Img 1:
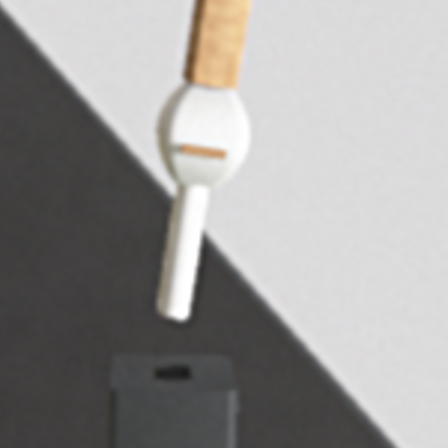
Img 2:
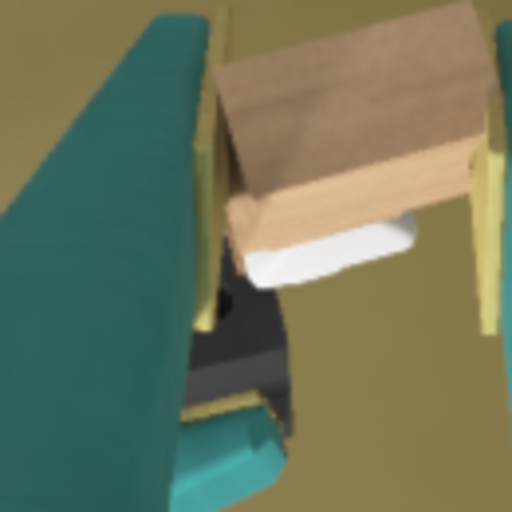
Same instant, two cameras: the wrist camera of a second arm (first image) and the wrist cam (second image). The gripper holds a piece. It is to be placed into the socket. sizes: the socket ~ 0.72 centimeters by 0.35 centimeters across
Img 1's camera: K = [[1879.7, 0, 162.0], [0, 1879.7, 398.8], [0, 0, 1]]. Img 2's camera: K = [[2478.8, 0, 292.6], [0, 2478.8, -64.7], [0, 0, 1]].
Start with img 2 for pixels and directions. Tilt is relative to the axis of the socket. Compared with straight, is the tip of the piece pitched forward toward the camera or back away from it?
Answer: The tip is pitched back away from the camera.
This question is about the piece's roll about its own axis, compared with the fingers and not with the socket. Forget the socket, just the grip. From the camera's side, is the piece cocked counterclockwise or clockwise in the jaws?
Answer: counterclockwise
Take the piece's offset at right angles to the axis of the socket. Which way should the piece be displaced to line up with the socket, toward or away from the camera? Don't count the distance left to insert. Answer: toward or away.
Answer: toward
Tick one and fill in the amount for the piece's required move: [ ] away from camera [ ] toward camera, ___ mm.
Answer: Toward camera, 2 mm
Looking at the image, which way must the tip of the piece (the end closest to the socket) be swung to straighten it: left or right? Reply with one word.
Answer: right
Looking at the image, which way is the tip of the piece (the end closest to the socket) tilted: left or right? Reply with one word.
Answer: left
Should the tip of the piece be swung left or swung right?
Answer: It should be swung right.
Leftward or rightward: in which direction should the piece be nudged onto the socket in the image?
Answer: Leftward
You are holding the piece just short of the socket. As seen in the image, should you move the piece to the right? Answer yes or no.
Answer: No
